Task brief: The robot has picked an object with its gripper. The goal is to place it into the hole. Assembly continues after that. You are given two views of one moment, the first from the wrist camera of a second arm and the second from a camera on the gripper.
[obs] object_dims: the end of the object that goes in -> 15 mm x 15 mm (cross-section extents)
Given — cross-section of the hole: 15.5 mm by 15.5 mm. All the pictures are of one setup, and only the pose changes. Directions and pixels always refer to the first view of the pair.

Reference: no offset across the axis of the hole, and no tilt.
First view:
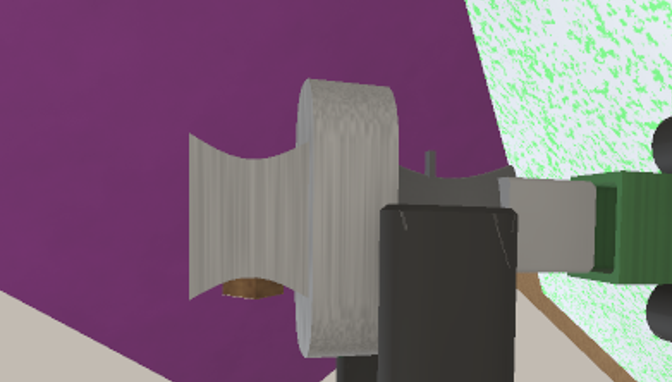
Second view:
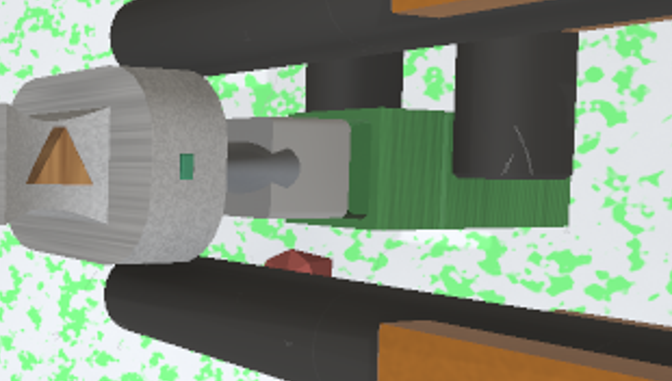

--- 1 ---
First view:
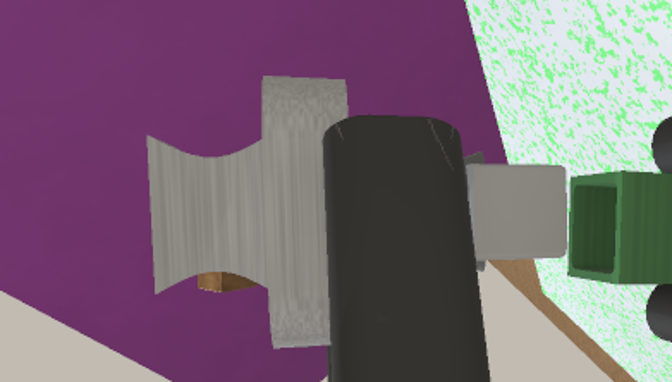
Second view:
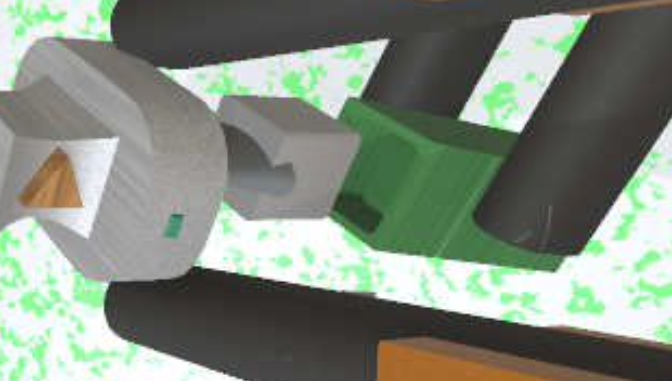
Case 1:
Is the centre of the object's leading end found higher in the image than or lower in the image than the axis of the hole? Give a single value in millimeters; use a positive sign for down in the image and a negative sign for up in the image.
-2.5
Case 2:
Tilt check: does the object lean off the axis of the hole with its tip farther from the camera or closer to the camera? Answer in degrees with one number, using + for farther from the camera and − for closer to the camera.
-6
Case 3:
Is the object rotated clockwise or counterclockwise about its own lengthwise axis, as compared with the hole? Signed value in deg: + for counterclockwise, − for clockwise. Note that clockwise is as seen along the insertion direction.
-1
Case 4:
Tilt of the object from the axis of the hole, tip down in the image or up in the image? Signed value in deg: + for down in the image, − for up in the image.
-2
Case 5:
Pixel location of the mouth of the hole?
(592, 227)
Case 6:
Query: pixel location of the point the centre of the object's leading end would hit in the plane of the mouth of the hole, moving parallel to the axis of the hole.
(593, 212)

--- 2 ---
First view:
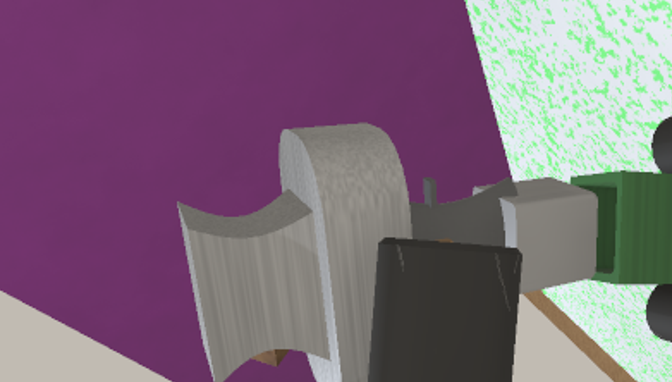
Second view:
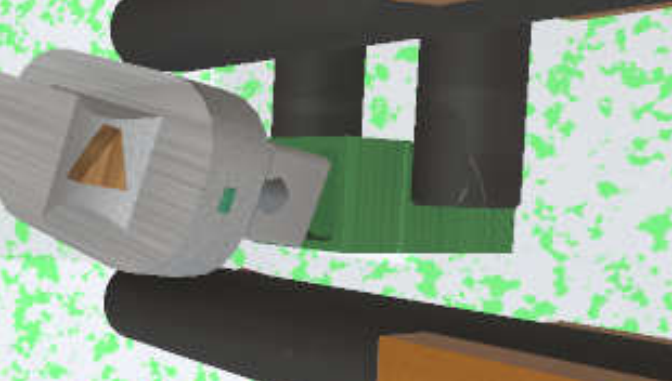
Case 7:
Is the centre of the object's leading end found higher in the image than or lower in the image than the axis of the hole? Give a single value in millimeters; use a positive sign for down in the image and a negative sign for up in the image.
-0.1
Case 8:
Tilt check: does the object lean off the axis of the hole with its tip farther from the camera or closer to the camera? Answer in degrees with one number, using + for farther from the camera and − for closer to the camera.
+5
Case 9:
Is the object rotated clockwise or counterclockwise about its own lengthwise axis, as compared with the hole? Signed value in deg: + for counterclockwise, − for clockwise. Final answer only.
-14
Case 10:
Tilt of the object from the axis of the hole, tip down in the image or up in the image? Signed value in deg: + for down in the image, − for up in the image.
-10
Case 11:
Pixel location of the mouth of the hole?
(592, 227)
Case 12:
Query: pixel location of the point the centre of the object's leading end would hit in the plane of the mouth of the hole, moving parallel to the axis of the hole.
(592, 226)

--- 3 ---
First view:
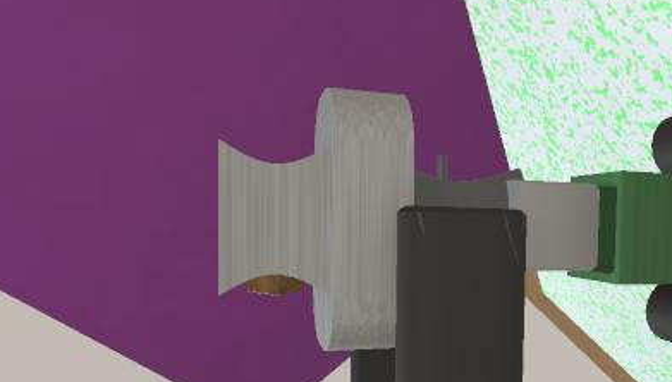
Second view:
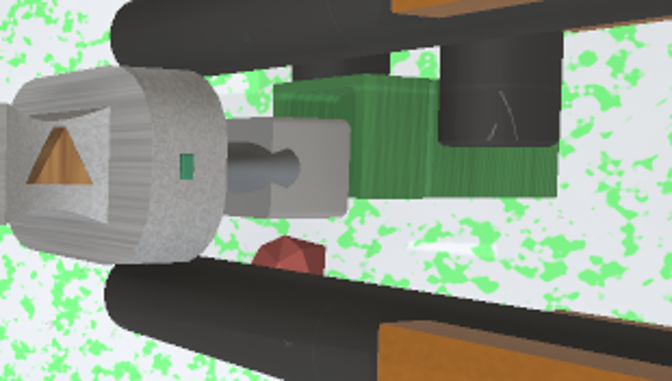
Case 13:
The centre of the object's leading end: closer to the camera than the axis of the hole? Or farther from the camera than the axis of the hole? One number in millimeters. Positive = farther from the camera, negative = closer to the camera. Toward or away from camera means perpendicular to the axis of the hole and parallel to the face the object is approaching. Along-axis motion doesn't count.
+4.9
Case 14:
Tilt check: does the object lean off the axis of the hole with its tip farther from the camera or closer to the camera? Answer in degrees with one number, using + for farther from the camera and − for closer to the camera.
0
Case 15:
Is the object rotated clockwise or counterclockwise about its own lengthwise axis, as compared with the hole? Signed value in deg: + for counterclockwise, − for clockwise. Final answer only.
0
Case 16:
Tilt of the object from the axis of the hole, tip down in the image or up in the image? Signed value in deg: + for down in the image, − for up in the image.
0
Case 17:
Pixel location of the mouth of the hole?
(592, 227)
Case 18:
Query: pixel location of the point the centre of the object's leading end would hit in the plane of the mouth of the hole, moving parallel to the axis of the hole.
(579, 227)

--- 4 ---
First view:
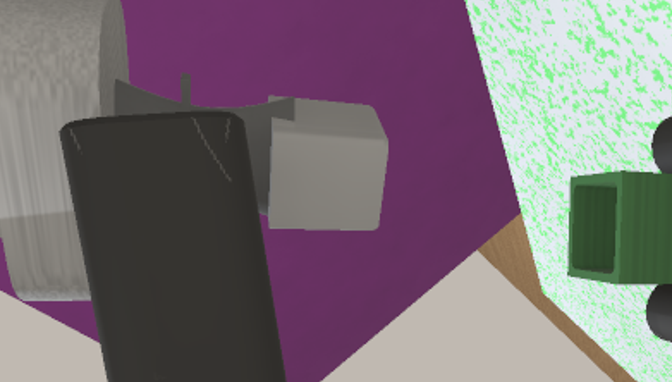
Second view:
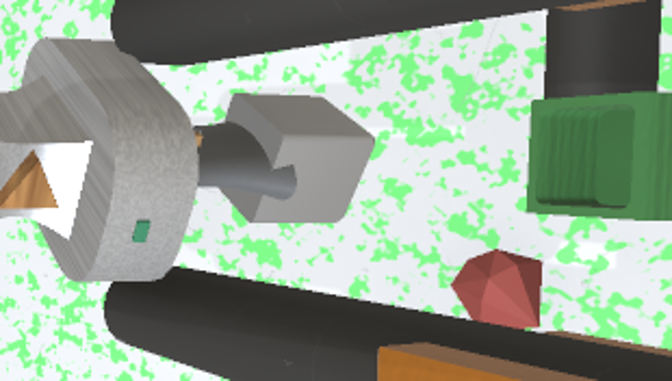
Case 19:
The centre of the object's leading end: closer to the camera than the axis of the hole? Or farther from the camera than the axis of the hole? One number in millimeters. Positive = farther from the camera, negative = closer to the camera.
+1.2
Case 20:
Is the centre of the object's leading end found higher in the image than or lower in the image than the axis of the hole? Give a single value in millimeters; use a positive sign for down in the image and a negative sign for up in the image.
-8.3
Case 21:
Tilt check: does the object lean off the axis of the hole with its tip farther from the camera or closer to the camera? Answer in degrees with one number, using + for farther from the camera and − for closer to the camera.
0
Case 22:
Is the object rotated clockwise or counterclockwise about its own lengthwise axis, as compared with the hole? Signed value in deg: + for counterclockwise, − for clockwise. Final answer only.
-29
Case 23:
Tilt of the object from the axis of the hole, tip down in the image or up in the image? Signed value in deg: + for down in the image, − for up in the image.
0
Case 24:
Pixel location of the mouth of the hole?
(592, 227)
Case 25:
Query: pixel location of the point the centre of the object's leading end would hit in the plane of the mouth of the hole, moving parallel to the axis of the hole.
(592, 179)

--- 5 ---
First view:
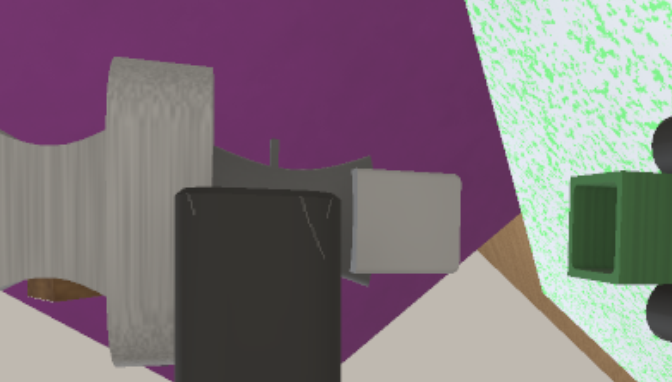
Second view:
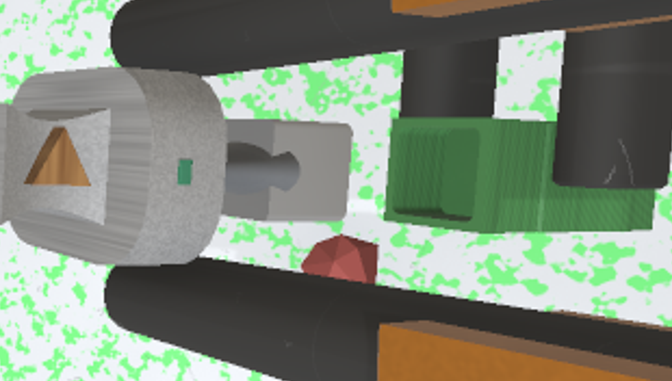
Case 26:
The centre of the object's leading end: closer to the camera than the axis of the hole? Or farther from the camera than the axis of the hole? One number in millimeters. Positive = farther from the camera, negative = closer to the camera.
0.0
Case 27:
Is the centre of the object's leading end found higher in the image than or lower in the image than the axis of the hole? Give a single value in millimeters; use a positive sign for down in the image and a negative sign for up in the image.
0.0
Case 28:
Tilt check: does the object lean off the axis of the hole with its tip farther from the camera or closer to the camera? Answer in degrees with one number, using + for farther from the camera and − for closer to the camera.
0
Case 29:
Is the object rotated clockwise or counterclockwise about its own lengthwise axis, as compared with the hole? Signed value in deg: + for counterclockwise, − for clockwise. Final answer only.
0
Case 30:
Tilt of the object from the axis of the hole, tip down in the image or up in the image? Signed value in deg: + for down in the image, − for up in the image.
0
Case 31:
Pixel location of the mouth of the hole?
(592, 227)
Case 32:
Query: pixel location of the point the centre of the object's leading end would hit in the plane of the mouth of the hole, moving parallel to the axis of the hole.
(592, 227)
